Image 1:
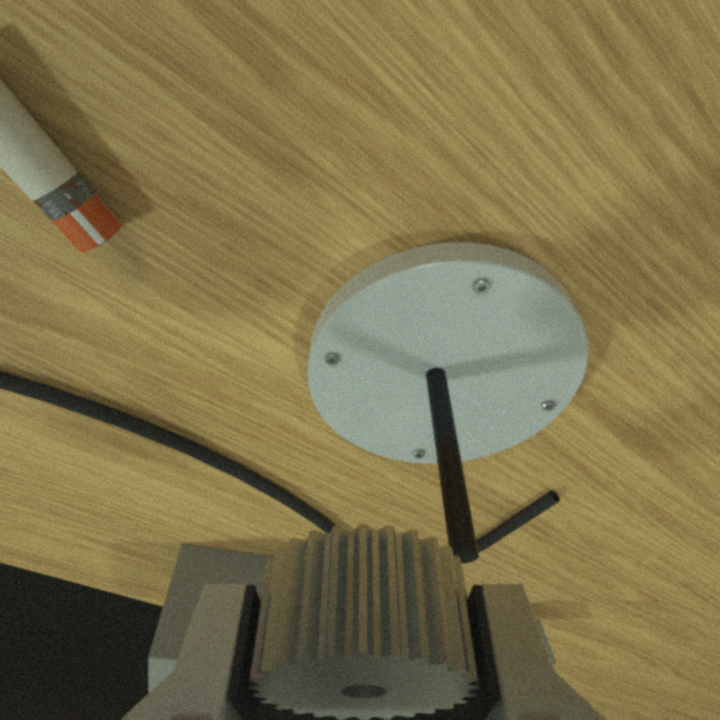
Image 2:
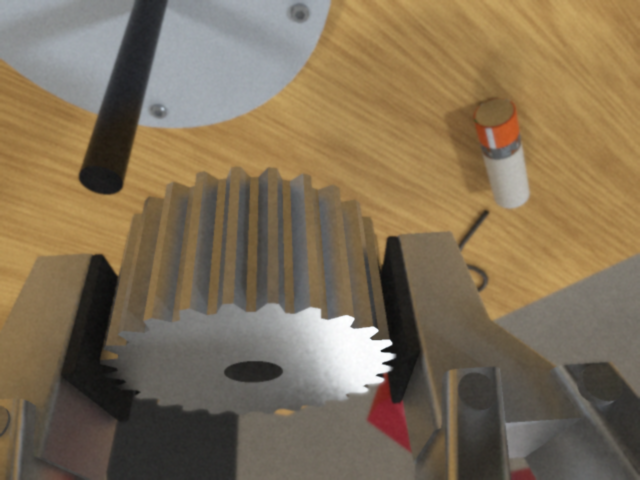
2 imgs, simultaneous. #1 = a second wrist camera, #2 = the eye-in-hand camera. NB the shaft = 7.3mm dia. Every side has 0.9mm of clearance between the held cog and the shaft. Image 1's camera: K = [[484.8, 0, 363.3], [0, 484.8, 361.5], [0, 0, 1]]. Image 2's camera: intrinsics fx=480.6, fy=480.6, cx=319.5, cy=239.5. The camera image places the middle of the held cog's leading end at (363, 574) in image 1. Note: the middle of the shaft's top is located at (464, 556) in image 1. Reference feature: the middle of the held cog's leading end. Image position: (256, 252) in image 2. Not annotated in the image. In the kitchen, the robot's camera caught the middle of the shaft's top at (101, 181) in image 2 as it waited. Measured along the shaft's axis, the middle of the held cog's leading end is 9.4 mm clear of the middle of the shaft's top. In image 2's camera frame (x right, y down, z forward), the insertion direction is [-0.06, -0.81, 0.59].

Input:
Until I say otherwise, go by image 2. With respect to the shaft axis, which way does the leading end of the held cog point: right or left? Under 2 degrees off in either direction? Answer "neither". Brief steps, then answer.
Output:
Leading end at (256, 252)
20 mm back along its center line: (254, 356)
If it were straight, that would be at (254, 356)
The difference has a component of 0.0 px left
At about 6.26 px/mm, that's 0.0 / 6.26 = 0.0 mm
Its back end leans asin(0.0 / 20) = 0° that way
=> neither

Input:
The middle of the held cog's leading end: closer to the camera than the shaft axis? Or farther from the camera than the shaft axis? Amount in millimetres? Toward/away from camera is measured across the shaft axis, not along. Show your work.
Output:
Image 2: leading end at (256, 252), shaft at (101, 181)
Image 1: leading end at (363, 574), shaft at (464, 556)
Let g be the gap along the axis, d the offset away from image 2's camera, and s the offset to the right in image 2
s ≈ 28.0 mm
In image 2 it looks 5.0 mm out along the axis: 0.76 g + 0.63 d - 0.13 s = 5.0
In image 1 it looks 1.6 mm out along the axis: 0.9 g - 0.36 d - 0.22 s = 1.6
Solving: g = 9.5 mm, d = 2.2 mm
=> 2.2 mm farther

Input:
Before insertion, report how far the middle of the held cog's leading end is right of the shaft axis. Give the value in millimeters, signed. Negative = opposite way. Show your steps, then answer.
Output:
Leading end at (256, 252), shaft at (101, 181)
Gap along the axis ≈ 9.4 mm
Pushed straight on, it lands at (257, 212)
Its miss has a component of 158.3 px right
Scale that way ≈ 5.65 px/mm
Offset = 158.3 / 5.65 = 28.0 mm
=> +28.0

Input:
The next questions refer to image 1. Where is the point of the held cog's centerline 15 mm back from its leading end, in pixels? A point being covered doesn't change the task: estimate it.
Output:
(363, 647)

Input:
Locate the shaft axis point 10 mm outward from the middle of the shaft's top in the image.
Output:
(470, 597)

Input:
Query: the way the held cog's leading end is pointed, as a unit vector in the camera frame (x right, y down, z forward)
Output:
[0.00, -0.67, 0.74]

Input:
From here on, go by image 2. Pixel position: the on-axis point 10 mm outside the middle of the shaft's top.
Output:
(88, 226)

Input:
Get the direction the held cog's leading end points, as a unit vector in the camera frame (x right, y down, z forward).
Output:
[-0.06, -0.81, 0.59]

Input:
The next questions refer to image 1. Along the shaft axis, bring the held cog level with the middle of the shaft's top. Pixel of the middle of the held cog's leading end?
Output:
(363, 535)

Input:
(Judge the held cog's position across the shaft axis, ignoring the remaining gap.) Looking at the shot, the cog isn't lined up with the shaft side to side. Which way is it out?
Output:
Left

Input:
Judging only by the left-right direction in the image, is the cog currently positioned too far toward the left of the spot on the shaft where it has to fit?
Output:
Yes
